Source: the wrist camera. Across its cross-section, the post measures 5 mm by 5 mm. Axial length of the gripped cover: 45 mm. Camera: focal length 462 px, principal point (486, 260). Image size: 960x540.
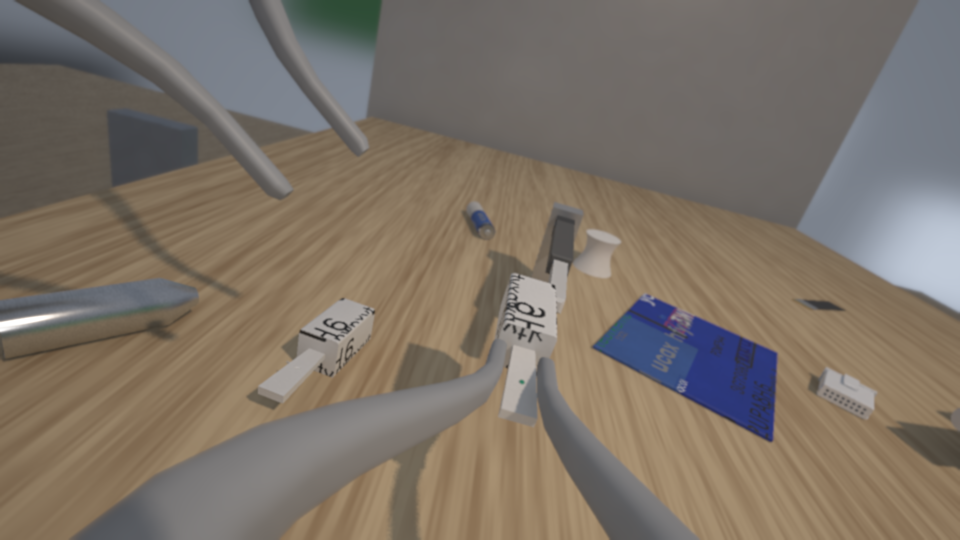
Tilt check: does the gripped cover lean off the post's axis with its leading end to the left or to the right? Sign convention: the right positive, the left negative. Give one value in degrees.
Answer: -4.3
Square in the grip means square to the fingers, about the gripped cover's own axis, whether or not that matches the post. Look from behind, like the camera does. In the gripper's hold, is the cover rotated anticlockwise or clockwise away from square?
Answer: It's rotated anticlockwise by 2.3 degrees.
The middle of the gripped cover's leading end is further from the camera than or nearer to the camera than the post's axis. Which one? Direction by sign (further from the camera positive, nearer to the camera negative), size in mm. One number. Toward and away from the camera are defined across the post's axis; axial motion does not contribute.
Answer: -4
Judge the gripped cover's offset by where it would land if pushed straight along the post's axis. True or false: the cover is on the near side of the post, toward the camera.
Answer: True
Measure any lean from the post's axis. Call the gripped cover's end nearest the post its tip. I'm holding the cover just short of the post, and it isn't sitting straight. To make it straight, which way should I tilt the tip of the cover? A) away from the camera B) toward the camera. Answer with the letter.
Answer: A
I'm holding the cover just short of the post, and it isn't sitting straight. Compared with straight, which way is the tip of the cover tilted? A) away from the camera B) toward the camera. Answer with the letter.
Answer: B
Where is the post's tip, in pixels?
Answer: (554, 305)
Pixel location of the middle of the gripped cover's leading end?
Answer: (527, 297)
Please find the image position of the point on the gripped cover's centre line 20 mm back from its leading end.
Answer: (524, 340)
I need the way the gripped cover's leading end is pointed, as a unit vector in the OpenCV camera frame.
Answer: [0.12, -0.46, 0.88]
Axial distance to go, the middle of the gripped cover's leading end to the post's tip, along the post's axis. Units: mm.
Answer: 7 mm
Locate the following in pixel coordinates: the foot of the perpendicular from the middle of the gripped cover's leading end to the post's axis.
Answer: (553, 316)
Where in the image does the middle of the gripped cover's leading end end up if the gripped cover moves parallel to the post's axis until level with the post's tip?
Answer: (529, 287)
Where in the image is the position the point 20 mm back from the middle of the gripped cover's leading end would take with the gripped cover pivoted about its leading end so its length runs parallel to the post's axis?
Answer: (519, 331)
